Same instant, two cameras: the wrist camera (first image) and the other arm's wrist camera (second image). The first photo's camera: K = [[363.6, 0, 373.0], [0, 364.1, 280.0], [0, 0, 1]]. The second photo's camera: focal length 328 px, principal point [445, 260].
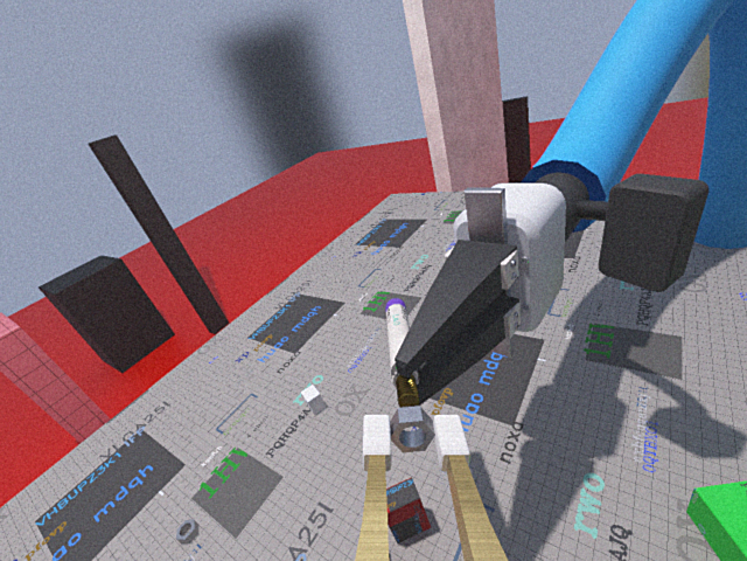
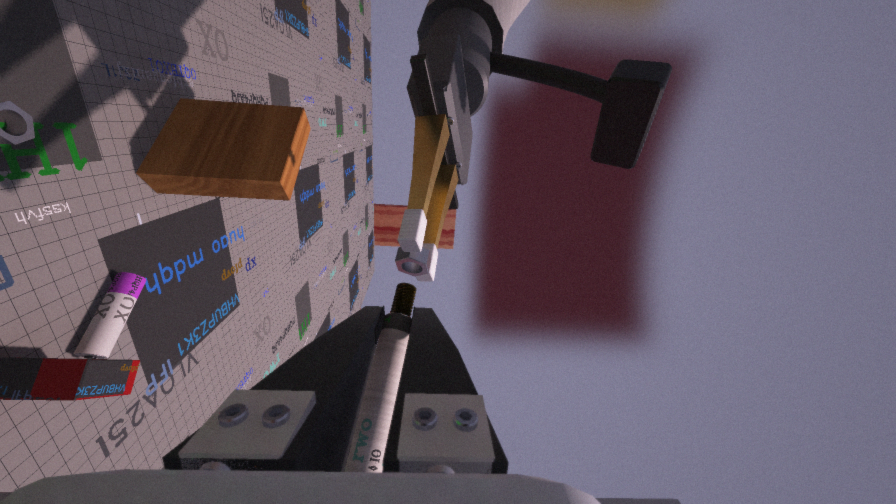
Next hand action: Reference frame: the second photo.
It's lined up and straight, so guide it straight on.
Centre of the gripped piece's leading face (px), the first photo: [410, 421]
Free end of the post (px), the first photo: [408, 402]
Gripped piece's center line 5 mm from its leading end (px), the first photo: [411, 430]
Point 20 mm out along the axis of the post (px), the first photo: [413, 437]
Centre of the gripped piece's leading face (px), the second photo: [411, 267]
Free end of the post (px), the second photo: [406, 287]
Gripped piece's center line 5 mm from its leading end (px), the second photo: [413, 259]
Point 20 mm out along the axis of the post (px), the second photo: [415, 252]
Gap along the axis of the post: 11 mm
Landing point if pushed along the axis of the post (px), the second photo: [407, 287]
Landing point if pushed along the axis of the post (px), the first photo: [407, 402]
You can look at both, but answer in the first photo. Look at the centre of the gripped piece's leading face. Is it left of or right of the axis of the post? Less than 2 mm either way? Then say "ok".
ok
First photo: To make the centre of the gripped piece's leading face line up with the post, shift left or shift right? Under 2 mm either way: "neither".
neither
